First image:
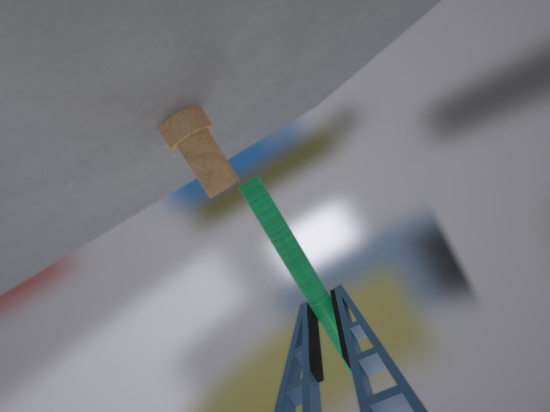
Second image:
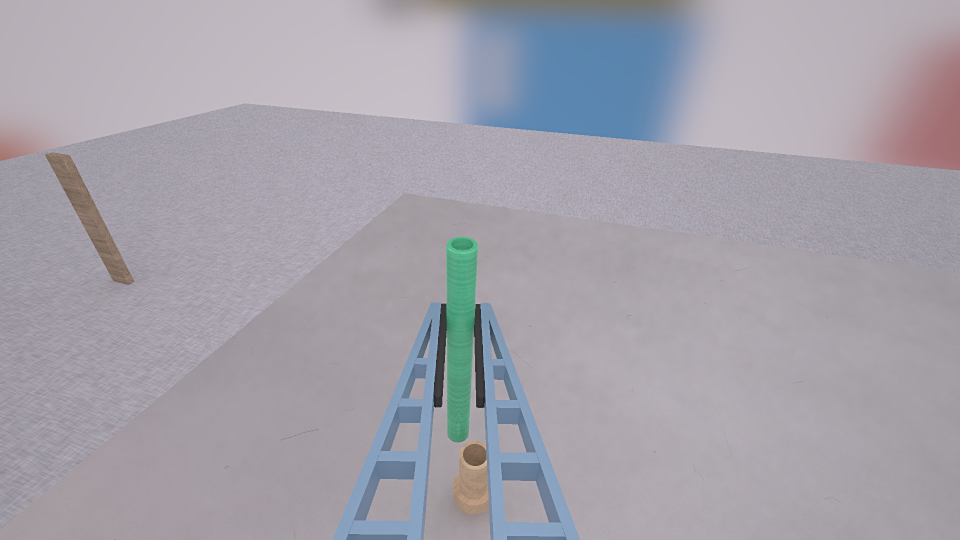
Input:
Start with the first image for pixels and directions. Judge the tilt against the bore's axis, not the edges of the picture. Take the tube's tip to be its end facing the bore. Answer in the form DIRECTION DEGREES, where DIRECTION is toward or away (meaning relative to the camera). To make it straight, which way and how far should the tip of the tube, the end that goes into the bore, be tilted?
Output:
toward 2

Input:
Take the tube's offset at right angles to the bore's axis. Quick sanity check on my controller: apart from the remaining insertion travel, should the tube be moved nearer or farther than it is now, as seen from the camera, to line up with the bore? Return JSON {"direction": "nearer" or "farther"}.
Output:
{"direction": "nearer"}

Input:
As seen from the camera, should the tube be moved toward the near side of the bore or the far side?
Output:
near

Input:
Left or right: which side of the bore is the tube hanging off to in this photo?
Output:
right

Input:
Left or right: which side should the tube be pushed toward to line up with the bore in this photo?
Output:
left

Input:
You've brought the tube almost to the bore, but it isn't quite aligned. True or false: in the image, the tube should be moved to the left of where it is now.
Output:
True
